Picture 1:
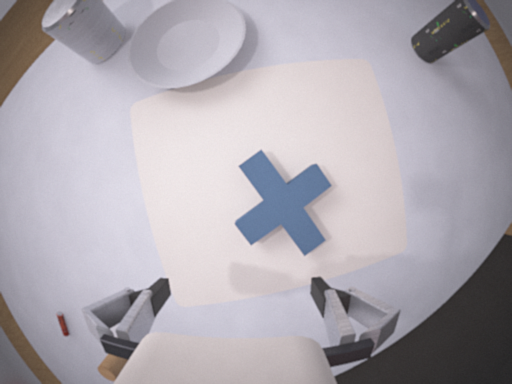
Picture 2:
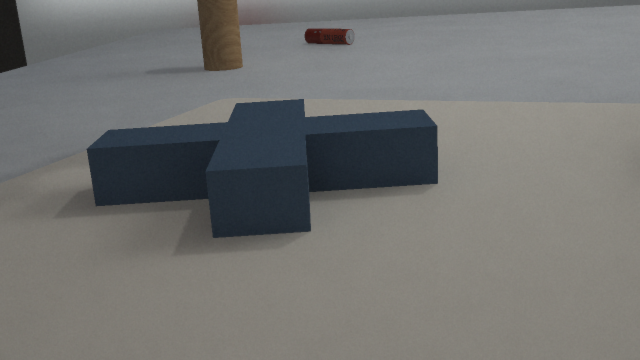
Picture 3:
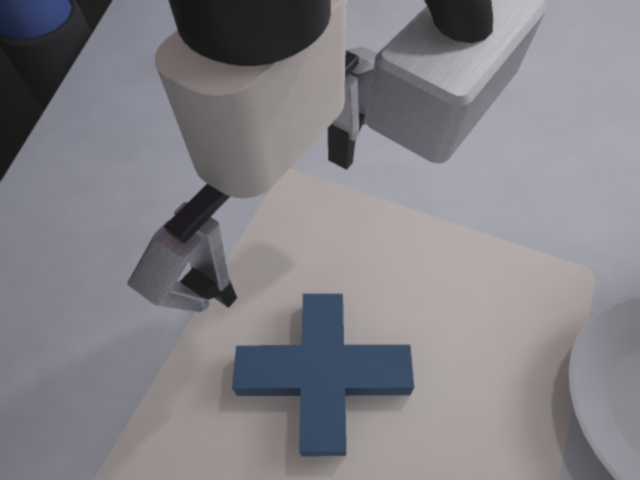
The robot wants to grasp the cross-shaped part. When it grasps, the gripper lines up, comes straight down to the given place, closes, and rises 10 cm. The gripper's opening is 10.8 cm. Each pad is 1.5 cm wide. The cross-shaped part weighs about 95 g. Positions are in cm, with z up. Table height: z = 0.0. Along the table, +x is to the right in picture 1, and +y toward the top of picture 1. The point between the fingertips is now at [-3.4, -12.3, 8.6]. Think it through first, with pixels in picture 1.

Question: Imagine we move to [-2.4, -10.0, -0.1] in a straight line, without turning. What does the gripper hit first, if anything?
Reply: Path of the gripper's tip: [238, 289] to [252, 232]
Height above the table: 8.6 cm to -0.1 cm
After 7.0 cm, a finger hits the cross-shaped part at [302, 247].
Answer: The cross-shaped part
